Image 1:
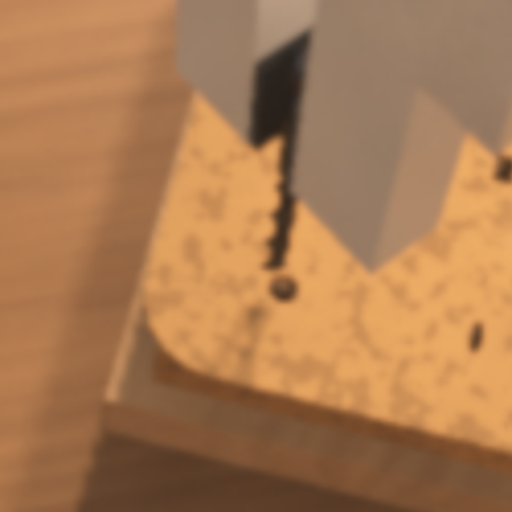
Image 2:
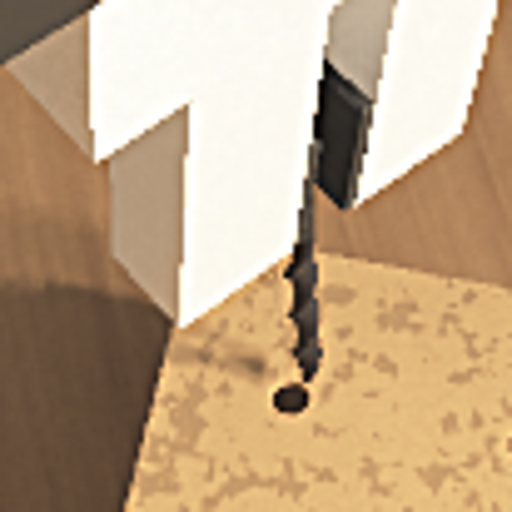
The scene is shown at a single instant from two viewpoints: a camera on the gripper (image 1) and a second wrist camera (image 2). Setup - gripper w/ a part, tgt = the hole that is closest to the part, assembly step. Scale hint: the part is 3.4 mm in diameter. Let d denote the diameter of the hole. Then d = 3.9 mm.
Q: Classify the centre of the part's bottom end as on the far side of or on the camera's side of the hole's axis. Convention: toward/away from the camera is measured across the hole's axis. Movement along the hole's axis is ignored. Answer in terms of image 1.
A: Far side
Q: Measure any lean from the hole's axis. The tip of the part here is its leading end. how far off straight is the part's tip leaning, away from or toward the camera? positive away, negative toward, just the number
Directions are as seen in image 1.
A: +4°
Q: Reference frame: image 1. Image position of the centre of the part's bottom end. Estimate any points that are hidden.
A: (273, 266)
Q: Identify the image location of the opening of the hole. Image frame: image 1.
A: (283, 289)
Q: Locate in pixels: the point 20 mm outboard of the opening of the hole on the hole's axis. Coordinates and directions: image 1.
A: (300, 223)
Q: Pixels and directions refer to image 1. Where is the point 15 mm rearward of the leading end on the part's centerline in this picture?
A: (281, 222)
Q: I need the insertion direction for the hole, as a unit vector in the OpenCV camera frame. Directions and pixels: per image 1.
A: [-0.03, 0.46, 0.89]
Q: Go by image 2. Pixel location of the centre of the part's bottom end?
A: (306, 369)
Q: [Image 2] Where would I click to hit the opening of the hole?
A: (290, 396)
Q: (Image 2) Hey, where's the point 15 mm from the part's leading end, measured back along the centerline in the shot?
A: (302, 304)
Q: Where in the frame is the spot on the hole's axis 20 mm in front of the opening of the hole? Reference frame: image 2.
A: (294, 316)
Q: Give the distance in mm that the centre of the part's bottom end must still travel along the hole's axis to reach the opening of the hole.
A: 3 mm
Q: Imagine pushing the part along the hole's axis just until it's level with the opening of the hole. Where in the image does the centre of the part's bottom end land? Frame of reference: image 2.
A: (305, 382)
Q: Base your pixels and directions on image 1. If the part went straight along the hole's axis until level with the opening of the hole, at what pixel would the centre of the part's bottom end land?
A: (270, 276)
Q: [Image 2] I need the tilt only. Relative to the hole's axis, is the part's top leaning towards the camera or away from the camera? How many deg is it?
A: Away, 1°
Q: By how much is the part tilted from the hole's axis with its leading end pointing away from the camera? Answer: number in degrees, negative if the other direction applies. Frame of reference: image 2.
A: -1
